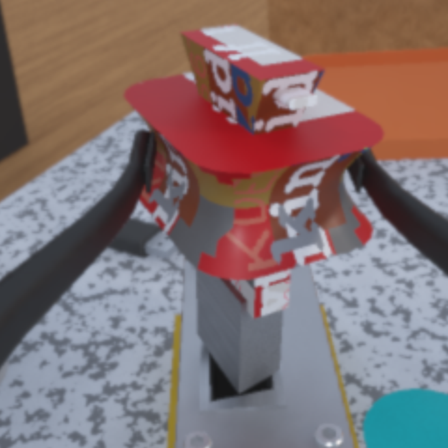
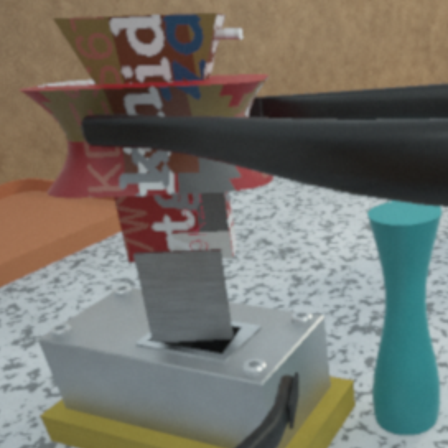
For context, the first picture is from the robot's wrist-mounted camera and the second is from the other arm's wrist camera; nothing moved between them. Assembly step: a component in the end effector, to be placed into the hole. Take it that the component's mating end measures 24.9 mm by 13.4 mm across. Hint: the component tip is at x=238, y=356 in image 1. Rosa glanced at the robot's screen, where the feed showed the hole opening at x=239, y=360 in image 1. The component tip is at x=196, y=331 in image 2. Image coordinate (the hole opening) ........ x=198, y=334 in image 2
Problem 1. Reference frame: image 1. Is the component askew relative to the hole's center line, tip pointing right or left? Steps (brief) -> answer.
Tip at x=238, y=356
50 mm back along its center line: x=243, y=192
If it were straight, that would be at x=225, y=192
The difference has a component of 17.4 px right
At about 4.17 px/mm, that's 17.4 / 4.17 = 4.2 mm
Its rear end leans asin(4.2 / 50) = 5° that way, so its tip points left
Answer: Left
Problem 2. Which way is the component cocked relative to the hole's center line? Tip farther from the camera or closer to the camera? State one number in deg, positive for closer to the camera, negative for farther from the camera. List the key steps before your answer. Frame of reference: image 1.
Tip at x=238, y=356
50 mm back along its center line: x=243, y=192
If it were straight, that would be at x=225, y=192
The difference has a component of 0.3 px closer to the camera
At about 2.0 px/mm, that's 0.3 / 2.0 = 0.2 mm
Its rear end leans asin(0.2 / 50) = 0° that way
Answer: 0
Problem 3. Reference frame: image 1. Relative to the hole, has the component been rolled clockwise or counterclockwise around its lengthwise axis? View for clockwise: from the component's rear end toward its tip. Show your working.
Across its tip, its midline runs from x=217, y=363 to x=259, y=349
Matched to the hole, that would run from x=215, y=356 to x=262, y=356
So it's rolled about 26° counterclockwise
Answer: Counterclockwise
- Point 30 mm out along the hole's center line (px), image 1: x=232, y=266
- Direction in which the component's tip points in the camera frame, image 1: [0.00, 0.92, 0.40]
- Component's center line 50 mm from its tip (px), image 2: x=168, y=167
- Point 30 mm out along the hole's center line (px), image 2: x=177, y=244
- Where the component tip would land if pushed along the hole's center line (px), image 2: x=197, y=334
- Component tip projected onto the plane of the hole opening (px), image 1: x=239, y=359
